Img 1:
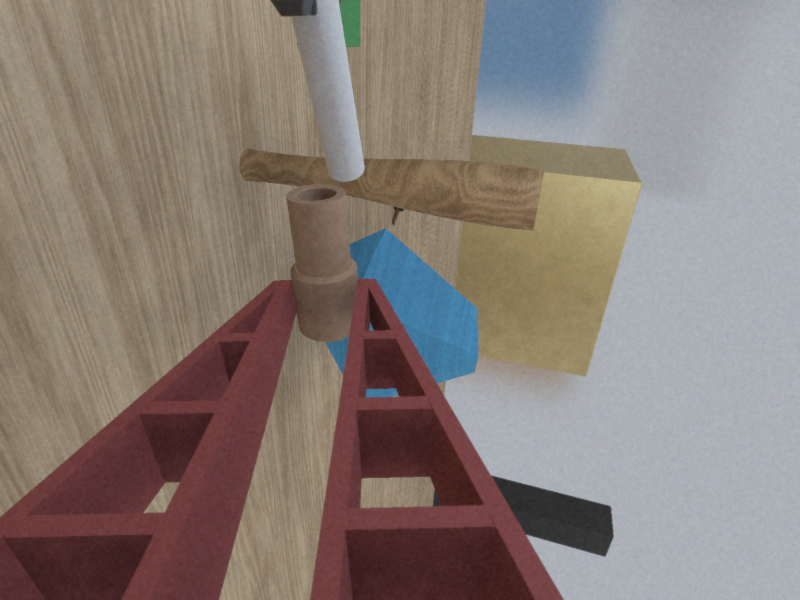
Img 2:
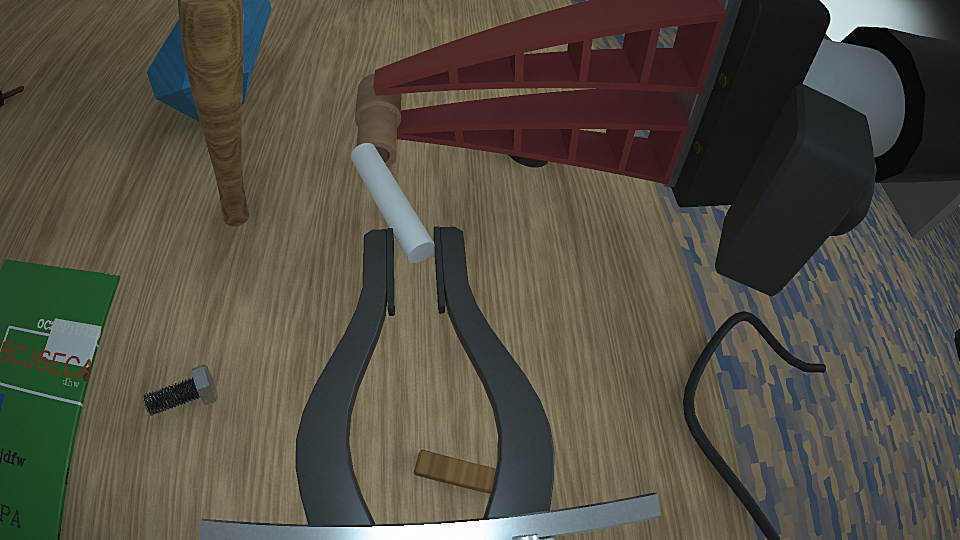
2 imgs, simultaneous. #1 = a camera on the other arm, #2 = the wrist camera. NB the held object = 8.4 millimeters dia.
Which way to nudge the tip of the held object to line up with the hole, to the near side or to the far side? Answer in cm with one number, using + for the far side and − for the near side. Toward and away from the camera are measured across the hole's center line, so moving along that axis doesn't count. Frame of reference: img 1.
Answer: -0.18

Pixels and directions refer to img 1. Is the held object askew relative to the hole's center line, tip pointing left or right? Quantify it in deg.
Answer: Right, 6°

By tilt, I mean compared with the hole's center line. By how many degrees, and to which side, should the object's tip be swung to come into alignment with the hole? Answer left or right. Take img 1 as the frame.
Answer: 6 degrees, left

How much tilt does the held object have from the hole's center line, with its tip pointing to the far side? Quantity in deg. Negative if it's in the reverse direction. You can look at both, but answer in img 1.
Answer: +24

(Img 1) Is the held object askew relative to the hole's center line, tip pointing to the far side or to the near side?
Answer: Far side
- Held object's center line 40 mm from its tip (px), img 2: [419, 248]
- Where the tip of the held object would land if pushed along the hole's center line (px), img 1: [347, 189]
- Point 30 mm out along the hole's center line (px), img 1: [300, 45]
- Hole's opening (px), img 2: [376, 156]
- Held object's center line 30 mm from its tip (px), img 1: [320, 36]
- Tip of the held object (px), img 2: [363, 153]
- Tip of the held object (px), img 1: [346, 169]
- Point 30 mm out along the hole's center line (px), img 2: [373, 230]
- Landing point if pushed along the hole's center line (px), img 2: [363, 142]
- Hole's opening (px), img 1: [316, 193]

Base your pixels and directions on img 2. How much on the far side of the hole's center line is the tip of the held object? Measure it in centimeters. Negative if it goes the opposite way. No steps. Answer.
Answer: -0.61

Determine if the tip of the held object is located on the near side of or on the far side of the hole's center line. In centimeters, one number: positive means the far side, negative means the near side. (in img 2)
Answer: -0.61
